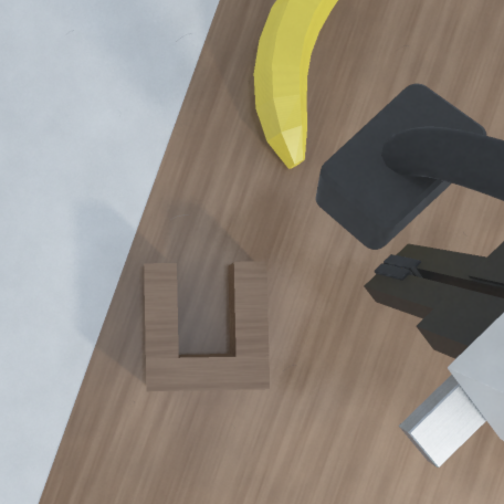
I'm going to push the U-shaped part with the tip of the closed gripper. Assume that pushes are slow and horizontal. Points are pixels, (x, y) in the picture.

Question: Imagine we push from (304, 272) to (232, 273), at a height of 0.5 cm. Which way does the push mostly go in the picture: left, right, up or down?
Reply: left

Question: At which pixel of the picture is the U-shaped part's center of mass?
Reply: (204, 334)

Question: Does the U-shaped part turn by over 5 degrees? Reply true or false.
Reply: true
